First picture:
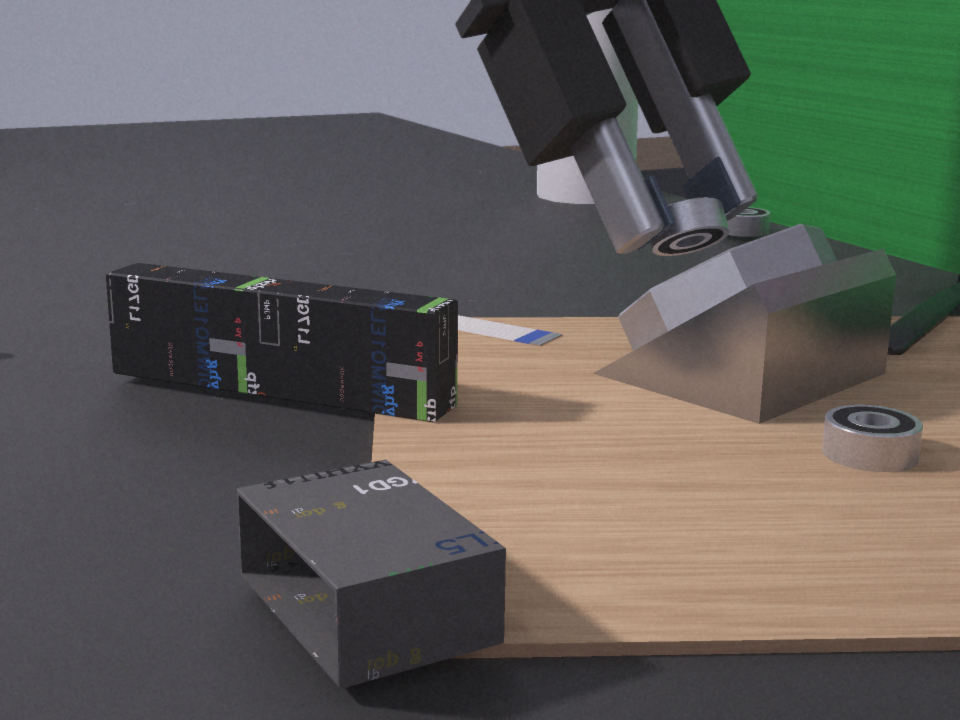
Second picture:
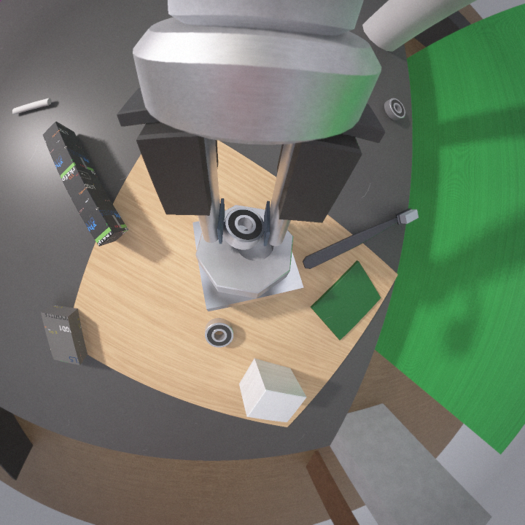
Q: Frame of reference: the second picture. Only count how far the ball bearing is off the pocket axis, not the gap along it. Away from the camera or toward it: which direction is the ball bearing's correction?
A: Toward the camera.
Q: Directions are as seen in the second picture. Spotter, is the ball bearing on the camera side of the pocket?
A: No
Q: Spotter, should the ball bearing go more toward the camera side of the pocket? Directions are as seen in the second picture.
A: Yes
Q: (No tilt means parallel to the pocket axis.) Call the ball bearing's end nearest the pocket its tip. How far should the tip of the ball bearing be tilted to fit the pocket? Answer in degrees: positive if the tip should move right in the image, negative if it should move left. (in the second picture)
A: +12.4°
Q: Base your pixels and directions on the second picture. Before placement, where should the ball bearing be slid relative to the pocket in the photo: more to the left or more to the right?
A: It should be slid more to the right.
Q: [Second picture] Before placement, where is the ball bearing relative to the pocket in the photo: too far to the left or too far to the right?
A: It's too far to the left.
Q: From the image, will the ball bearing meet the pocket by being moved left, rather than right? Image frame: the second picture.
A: No
